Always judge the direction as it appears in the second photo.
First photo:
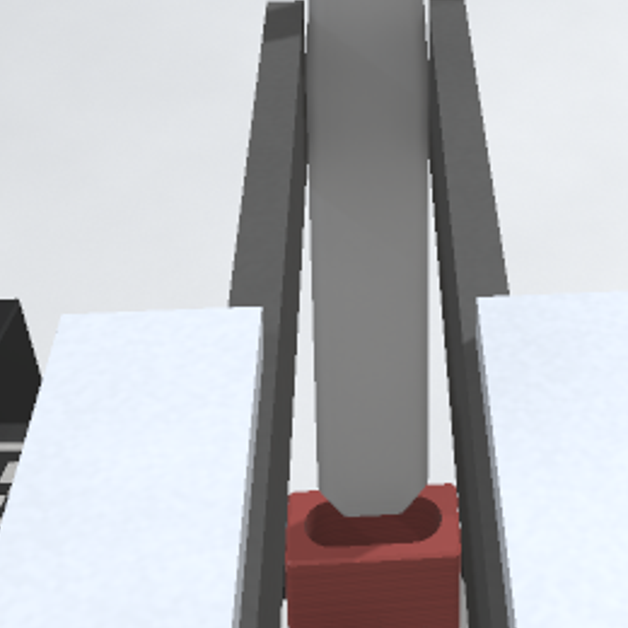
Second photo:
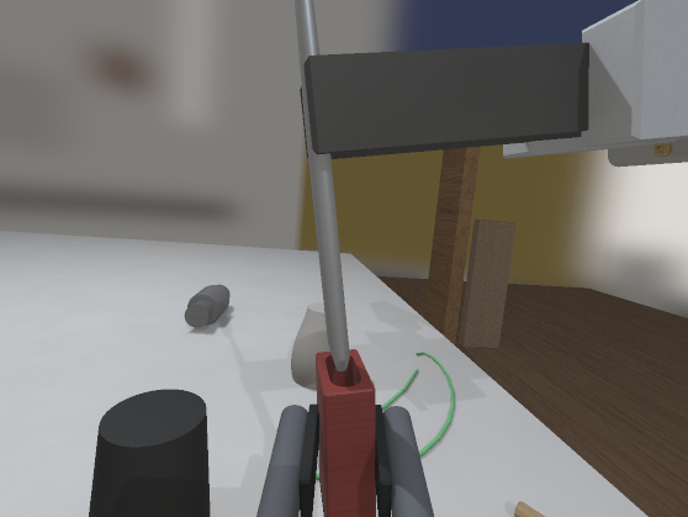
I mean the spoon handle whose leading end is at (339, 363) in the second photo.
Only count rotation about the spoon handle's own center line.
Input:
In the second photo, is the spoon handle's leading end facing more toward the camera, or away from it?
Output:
Away
